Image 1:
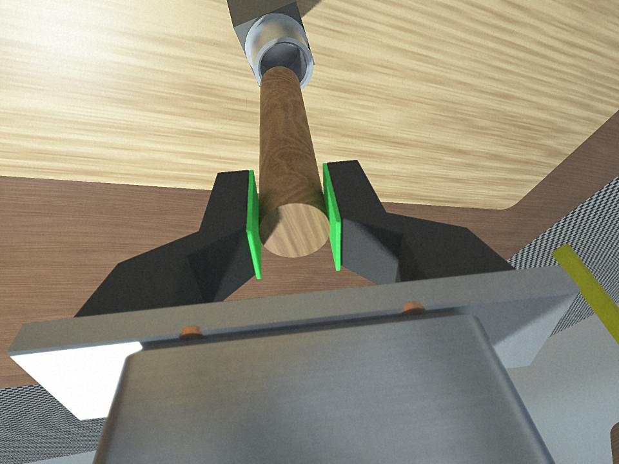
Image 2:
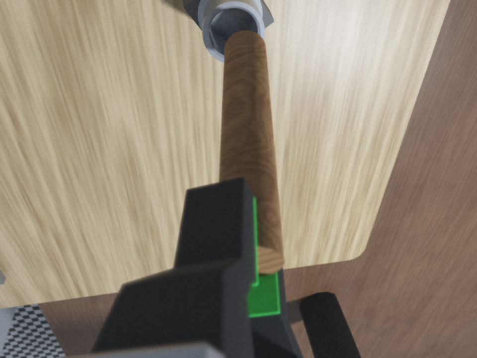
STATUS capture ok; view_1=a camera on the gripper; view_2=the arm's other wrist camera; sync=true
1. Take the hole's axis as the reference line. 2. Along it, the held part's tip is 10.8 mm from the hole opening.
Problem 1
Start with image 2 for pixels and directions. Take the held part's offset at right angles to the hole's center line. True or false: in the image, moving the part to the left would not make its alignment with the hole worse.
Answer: True
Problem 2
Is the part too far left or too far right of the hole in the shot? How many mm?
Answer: Right, 4 mm
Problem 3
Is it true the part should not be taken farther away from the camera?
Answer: Yes
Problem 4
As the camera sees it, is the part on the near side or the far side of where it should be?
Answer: the far side
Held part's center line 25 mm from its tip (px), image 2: [246, 85]
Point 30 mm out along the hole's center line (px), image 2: [239, 64]
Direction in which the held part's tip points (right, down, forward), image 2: [0.00, -0.78, 0.63]
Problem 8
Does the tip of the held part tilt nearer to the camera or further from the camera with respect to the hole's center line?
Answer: Nearer
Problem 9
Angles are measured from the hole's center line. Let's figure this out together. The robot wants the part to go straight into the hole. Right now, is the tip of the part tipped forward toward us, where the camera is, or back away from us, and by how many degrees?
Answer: Forward toward us, 6.9 degrees.
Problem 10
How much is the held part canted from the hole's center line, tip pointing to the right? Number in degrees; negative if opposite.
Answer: 6.2
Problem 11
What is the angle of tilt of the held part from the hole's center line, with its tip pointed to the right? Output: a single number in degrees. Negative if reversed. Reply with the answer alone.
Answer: 6.2
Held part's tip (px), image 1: [280, 86]
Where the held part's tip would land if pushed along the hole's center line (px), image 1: [276, 76]
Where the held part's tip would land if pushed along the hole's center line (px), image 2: [243, 39]
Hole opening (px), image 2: [233, 34]
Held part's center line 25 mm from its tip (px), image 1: [282, 109]
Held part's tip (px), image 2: [245, 49]
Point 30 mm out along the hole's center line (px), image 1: [295, 100]
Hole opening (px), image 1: [284, 68]
